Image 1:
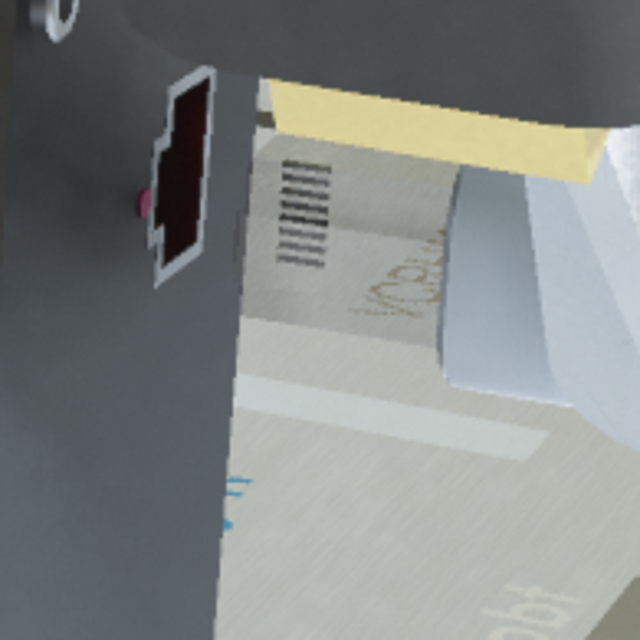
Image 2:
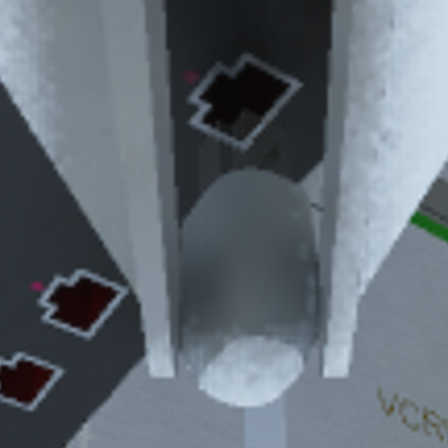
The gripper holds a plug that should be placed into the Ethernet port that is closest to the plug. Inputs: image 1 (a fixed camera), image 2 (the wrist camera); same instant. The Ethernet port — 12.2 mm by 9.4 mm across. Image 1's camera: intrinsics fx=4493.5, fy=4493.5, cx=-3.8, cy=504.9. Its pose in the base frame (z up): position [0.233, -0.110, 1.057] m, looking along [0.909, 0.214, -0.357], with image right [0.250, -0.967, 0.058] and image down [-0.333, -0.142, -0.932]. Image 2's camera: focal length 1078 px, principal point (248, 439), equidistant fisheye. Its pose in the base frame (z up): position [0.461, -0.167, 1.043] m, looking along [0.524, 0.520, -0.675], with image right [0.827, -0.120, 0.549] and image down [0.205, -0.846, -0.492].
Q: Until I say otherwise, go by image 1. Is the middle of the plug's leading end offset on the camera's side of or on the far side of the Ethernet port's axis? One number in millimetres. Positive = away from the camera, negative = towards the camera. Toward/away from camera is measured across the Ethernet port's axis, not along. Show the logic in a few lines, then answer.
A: Image 1: leading end at (258, 223), Ethernet port at (185, 171)
Image 2: leading end at (243, 146), Ethernet port at (244, 102)
Let g be the gap along the axis, d the offset away from image 1's camera, and s the offset downward in image 1
s ≈ 2.6 mm
In image 1 it looks 5.6 mm out along the axis: 0.95 g + 0.32 d = 5.6
In image 2 it looks -0.2 mm across the axis (right is positive): 0.63 d - 0.77 s = -0.2
Solving: g = 4.9 mm, d = 2.9 mm
So: 2.9

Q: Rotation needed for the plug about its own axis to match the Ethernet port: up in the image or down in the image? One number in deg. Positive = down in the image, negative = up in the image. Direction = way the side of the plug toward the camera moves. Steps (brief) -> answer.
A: Across its leading end, its midline runs from (254, 301) to (263, 143)
Matched to the Ethernet port, that would run from (253, 302) to (264, 142)
So it's rolled about 2° down in the image
So: -2

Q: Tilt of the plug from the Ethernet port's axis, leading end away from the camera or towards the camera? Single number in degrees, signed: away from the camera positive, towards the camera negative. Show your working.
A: If it were straight, the plug would be seen about 73° from end-on
It's seen about 74° from end-on
Its back end leans 74 - 73 = 1° away from the camera, so its leading end points towards the camera
So: -1

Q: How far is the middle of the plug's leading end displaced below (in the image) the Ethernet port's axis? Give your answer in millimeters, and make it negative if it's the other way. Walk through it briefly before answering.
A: Leading end at (258, 223), Ethernet port at (185, 171)
Gap along the axis ≈ 5.0 mm
Pushed straight in, it lands at (191, 211)
Its miss has a component of 37.8 px down in the image
Scale that way ≈ 14.43 px/mm
Offset = 37.8 / 14.43 = 2.6 mm
So: 2.6
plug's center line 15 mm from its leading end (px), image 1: (467, 255)
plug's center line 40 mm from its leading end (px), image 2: (251, 370)
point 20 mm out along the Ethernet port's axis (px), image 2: (244, 196)
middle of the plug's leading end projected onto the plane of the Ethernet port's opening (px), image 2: (243, 125)
